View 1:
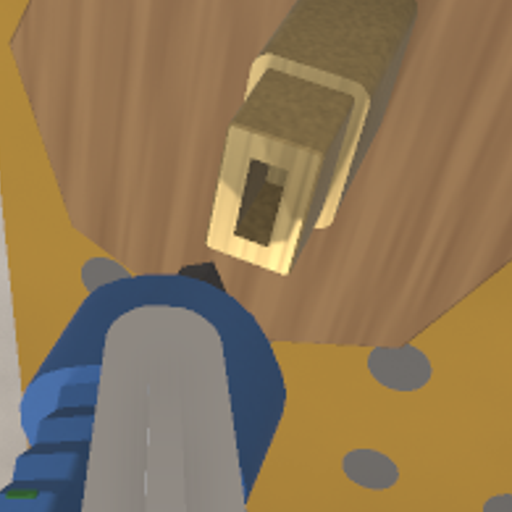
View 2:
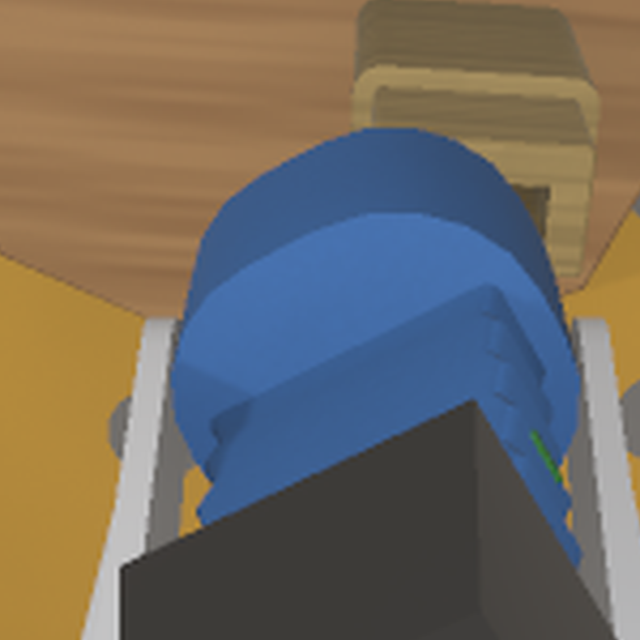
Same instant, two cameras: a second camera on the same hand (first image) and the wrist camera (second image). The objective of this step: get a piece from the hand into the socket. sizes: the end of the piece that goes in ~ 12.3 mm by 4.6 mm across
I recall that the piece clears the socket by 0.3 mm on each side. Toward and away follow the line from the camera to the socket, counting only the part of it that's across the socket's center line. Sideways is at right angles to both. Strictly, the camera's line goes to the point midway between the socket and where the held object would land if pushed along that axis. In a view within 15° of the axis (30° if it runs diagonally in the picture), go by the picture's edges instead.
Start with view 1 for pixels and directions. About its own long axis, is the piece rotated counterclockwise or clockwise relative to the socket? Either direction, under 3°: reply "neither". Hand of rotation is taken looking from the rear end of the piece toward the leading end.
Counterclockwise
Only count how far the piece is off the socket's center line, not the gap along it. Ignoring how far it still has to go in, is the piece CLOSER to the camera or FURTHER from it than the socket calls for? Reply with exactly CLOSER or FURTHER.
FURTHER
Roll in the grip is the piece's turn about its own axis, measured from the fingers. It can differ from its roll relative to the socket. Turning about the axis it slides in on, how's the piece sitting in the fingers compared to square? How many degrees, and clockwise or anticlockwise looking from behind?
28.5 degrees anticlockwise
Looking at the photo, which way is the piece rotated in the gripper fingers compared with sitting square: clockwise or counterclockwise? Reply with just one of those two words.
counterclockwise
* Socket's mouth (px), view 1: (259, 204)
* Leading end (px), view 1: (214, 298)
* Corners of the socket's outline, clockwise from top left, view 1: (250, 157), (288, 170), (268, 247), (233, 235)
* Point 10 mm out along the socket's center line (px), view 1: (235, 246)
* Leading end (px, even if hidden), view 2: (373, 228)
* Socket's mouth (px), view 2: (479, 208)
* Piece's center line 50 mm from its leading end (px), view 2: (378, 546)
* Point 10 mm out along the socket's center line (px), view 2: (485, 248)
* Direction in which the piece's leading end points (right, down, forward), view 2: [-0.01, -0.50, 0.87]
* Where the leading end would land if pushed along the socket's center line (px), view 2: (374, 189)
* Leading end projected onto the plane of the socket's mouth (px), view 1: (238, 257)
